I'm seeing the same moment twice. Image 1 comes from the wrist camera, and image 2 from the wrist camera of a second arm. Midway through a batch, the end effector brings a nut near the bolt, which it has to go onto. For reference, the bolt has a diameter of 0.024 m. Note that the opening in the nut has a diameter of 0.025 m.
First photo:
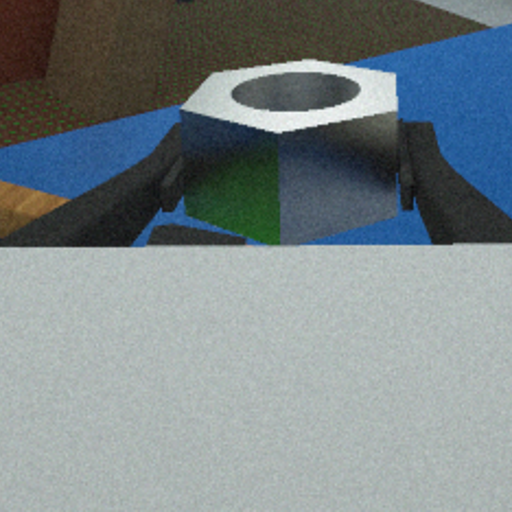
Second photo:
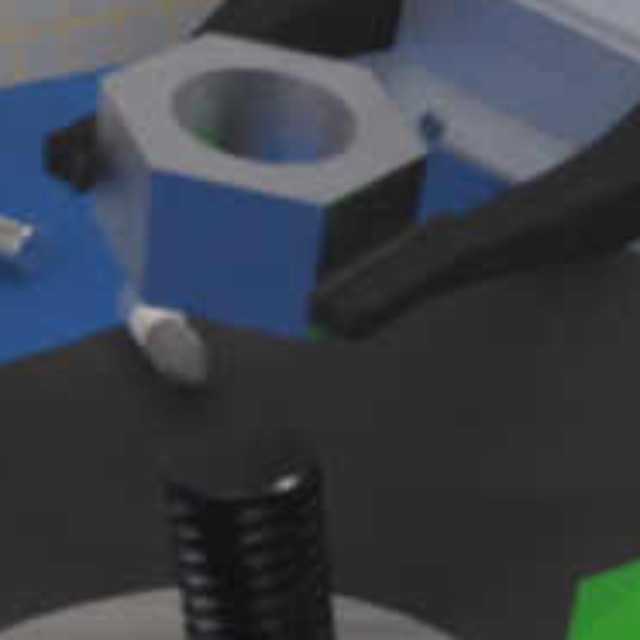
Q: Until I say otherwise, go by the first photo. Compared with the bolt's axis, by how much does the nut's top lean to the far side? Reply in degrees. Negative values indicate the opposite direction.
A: 0
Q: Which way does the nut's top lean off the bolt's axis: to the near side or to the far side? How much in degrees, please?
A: 0 degrees
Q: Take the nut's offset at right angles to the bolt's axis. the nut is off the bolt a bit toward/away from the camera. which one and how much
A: toward, 7.0 mm
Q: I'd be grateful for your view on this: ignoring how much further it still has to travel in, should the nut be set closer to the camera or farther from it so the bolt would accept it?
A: farther
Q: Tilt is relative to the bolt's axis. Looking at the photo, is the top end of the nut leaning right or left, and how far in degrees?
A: Left, 15°
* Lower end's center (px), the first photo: [298, 189]
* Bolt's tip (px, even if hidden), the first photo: [268, 295]
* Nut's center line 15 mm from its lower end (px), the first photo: [297, 116]
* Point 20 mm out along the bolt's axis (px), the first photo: [291, 211]
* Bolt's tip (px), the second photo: [240, 456]
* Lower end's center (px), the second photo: [249, 250]
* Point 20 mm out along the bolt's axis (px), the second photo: [225, 328]
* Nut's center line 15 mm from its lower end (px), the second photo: [260, 152]
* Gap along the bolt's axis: 28.8 mm
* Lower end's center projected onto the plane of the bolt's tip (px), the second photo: [269, 436]
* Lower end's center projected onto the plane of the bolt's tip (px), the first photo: [263, 316]
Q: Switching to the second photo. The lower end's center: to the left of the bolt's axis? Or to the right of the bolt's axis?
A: Right
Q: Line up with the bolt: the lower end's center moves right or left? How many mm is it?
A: Left, 4.5 mm
